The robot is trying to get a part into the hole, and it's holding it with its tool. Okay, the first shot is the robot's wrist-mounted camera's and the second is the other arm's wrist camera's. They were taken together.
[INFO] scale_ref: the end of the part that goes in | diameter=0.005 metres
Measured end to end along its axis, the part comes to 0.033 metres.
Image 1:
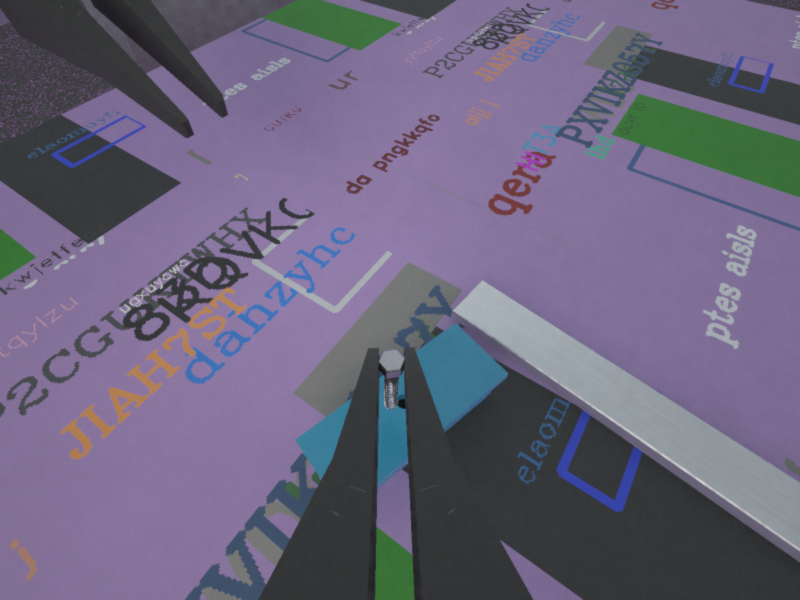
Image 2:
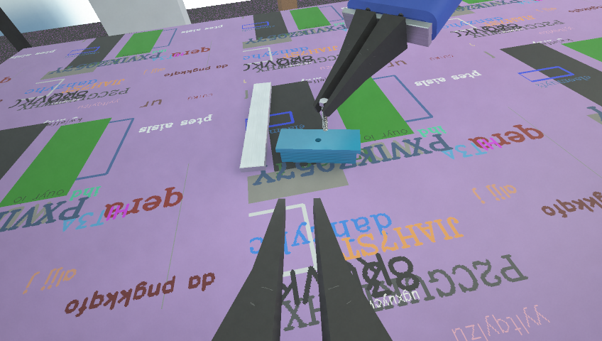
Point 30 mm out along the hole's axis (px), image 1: (405, 368)
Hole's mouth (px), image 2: (318, 140)
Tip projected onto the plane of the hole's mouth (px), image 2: (325, 139)
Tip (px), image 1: (390, 403)
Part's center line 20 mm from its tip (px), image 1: (391, 379)
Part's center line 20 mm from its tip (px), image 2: (324, 112)
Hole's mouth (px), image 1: (403, 401)
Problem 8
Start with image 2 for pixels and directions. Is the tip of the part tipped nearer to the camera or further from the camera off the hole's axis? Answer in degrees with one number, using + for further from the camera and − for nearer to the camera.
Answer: 0
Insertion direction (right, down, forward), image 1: [0.00, 0.57, 0.82]
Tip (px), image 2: (325, 129)
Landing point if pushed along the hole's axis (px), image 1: (390, 415)
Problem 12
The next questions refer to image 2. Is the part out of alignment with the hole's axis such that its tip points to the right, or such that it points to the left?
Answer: Right
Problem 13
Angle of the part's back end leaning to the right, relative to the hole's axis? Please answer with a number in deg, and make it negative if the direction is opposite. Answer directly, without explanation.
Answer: -2
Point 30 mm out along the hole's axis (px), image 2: (316, 115)
